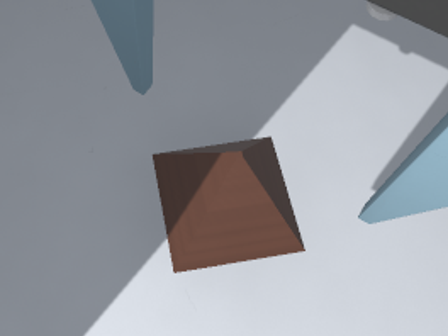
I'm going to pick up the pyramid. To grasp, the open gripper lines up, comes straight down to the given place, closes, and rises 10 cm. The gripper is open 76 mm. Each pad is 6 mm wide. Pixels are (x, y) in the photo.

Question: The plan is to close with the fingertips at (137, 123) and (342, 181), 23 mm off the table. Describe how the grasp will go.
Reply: It slips out of the fingers as they lift.
